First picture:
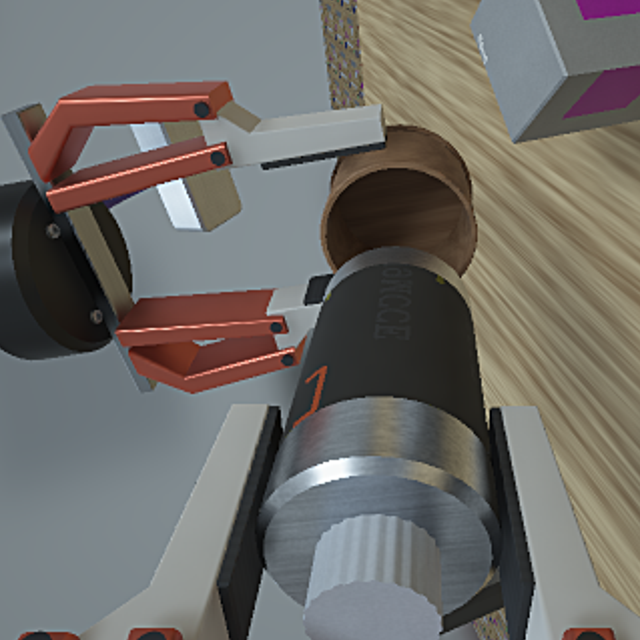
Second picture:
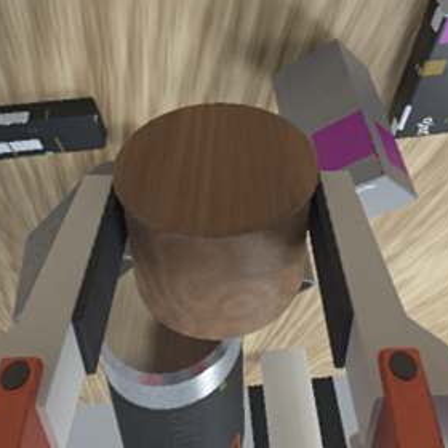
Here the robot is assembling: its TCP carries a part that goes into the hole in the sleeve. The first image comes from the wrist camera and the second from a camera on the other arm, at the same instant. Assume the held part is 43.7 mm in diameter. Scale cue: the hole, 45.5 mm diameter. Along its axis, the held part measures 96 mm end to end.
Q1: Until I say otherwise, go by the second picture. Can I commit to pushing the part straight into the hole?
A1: No. Move the part 15.9 mm right and 1.1 mm farther from the camera. Then push it straight in.
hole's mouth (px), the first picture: [398, 238]
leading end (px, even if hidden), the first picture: [397, 309]
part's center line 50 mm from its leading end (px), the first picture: [388, 424]
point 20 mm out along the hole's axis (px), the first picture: [397, 268]
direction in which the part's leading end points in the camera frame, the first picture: [0.01, -0.46, 0.89]
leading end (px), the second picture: [169, 306]
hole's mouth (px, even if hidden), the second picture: [219, 258]
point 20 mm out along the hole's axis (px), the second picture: [221, 303]
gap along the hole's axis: 16.5 mm
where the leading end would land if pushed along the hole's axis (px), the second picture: [165, 268]
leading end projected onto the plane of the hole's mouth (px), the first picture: [398, 282]

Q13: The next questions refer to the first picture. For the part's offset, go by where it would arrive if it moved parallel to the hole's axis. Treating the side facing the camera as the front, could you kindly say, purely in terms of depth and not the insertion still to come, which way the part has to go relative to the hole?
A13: Toward the front

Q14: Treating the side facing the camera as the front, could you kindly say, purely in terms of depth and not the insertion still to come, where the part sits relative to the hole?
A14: Behind it
